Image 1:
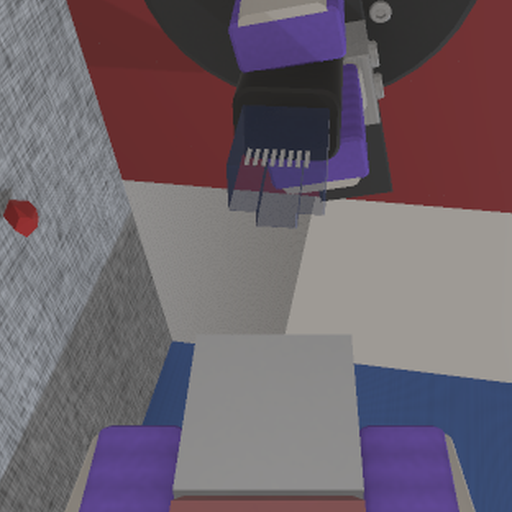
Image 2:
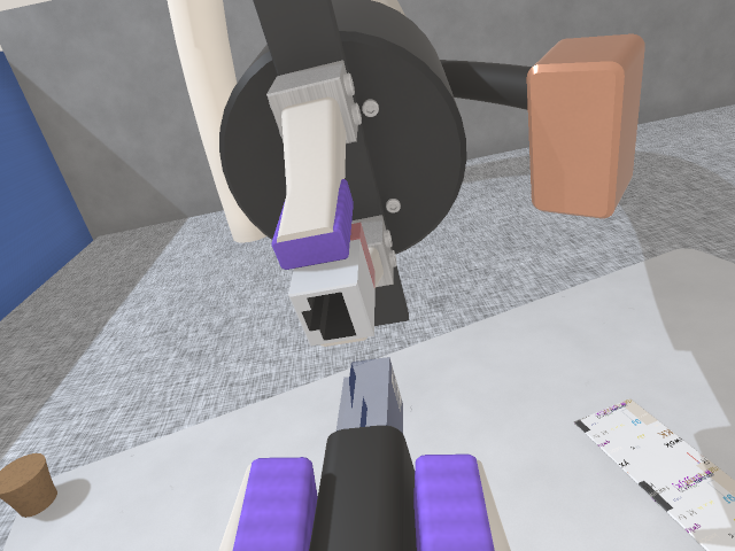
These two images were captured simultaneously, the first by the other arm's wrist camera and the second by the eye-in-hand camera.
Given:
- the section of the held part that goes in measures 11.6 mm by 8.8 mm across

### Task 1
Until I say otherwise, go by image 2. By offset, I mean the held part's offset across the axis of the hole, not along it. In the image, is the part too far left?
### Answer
No
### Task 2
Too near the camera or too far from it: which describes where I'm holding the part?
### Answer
Too near the camera.
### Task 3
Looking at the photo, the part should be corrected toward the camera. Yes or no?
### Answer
No
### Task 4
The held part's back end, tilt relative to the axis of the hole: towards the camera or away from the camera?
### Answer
towards
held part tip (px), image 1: [276, 191]
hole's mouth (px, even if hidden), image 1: [275, 378]
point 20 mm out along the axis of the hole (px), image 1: [279, 247]
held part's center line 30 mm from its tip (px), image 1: [294, 77]
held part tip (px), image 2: [378, 382]
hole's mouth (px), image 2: [332, 317]
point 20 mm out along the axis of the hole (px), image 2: [323, 394]
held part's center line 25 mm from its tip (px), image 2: [368, 522]
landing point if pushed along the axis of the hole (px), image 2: [378, 310]
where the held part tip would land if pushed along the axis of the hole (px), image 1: [270, 313]
